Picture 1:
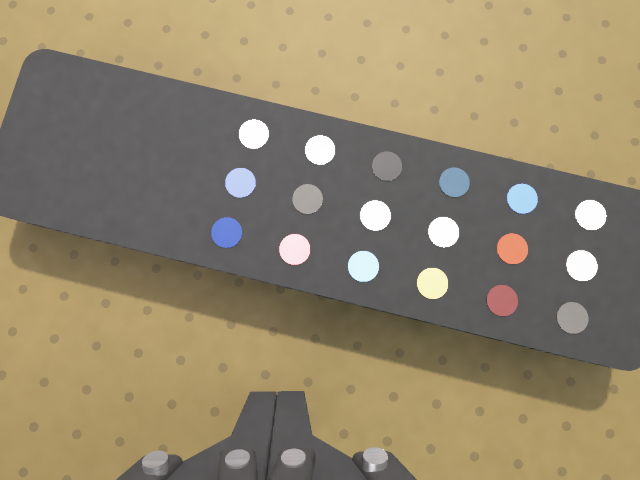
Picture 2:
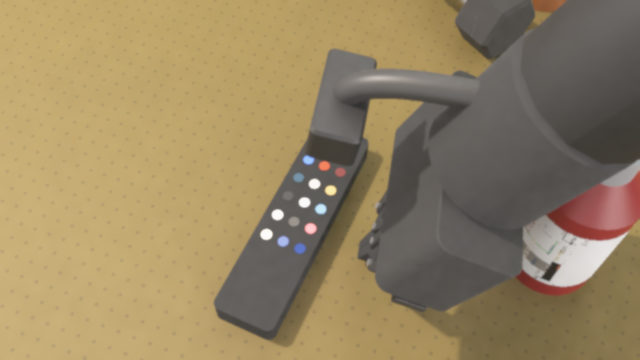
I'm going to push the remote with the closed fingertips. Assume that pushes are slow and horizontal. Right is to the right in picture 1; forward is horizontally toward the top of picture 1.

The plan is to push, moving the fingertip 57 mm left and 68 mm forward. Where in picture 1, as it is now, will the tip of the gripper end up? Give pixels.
(58, 145)

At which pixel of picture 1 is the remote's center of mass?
(324, 210)

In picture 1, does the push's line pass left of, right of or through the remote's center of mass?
Left of it

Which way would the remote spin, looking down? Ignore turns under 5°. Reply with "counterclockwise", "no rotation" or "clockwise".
clockwise

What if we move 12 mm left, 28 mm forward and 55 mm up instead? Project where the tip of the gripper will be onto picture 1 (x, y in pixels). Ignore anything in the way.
(157, 300)
